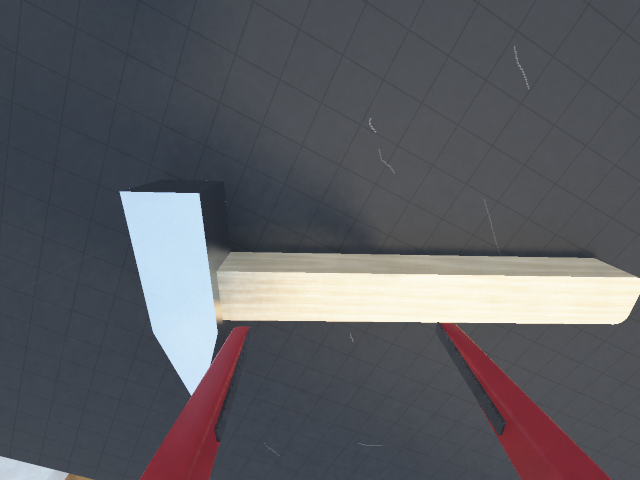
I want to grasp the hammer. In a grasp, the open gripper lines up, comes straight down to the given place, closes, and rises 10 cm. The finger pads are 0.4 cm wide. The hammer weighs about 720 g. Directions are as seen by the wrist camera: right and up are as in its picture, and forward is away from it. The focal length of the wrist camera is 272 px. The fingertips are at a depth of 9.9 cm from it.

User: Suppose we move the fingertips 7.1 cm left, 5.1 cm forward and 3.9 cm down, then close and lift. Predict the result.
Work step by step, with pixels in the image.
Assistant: Open fingertips: (146, 368) and (268, 366)
Their height above the table: 1.8 cm
Way in: clear.
The fingers overlap it by 1.2 cm from their tips.
Width at the pads: 1.1 cm
Once gripped, the pads press on it about 15° from head-on.
Weight: about 720 g
Center of mass: (218, 281), 5.4 cm horizontally from the middle of where it's gripped
That's more twist than the pads can resist.
Answer: It swings in the fingers, since they grip too far from its center of mass.

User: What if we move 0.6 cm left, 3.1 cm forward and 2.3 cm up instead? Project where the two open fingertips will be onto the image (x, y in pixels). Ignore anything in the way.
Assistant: (256, 261) and (395, 259)
